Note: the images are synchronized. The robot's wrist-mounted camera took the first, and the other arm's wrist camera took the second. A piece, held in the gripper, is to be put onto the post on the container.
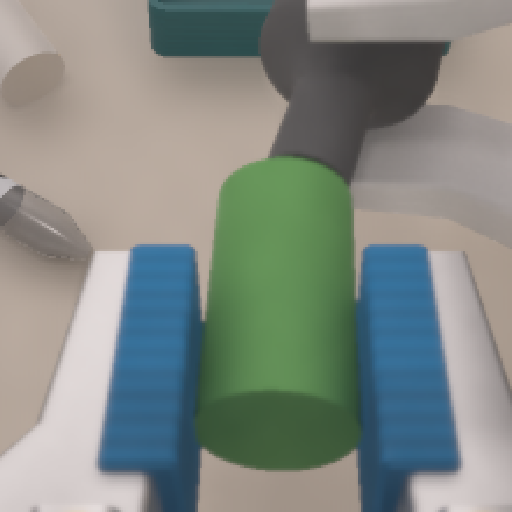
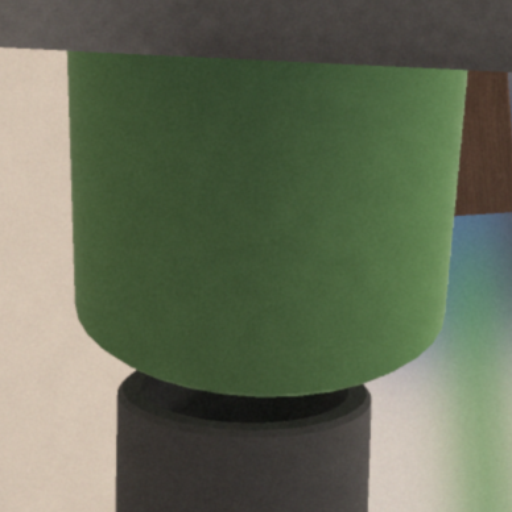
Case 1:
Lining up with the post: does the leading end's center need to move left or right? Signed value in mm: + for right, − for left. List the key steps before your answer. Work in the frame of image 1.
Leading end at (285, 201), post at (304, 184)
Gap along the axis ≈ 3.6 mm
Pushed straight on, it lands at (293, 179)
Its miss has a component of 12.6 px left
Scale that way ≈ 7.85 px/mm
Offset = 12.6 / 7.85 = 1.6 mm
So: +1.6

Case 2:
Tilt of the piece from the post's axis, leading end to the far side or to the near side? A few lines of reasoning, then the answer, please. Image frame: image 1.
If it were straight, the piece would be seen about 53° from end-on
It's seen about 50° from end-on
Its back end leans 53 - 50 = 3° to the near side, so its leading end points to the far side
So: Far side
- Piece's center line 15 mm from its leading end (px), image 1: (281, 306)
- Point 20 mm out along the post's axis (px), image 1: (259, 319)
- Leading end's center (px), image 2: (259, 299)
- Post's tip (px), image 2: (244, 386)
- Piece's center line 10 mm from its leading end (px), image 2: (265, 90)
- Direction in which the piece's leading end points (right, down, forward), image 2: [-0.02, 0.95, 0.31]
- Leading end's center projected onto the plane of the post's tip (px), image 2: (257, 376)
